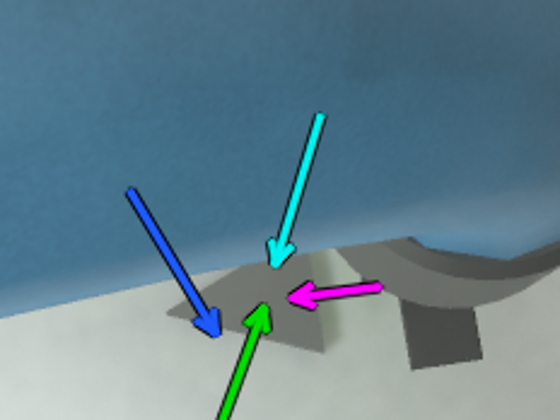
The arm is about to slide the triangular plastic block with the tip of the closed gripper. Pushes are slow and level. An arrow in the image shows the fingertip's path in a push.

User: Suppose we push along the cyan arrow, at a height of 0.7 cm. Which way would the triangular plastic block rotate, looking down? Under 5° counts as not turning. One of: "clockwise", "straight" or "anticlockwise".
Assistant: clockwise
